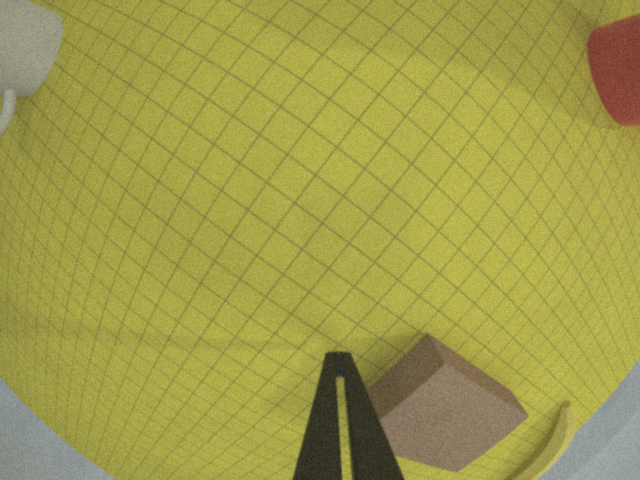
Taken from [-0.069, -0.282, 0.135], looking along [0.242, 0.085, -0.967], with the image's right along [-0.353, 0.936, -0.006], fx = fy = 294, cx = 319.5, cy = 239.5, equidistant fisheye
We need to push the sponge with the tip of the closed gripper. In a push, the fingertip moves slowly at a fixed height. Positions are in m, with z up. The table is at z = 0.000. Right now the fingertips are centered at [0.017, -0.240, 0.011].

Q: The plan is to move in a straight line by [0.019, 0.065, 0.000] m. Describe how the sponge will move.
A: It slides along with almost no turn.

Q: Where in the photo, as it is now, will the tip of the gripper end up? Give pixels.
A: [422, 400]

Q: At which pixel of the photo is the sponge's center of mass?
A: [446, 415]
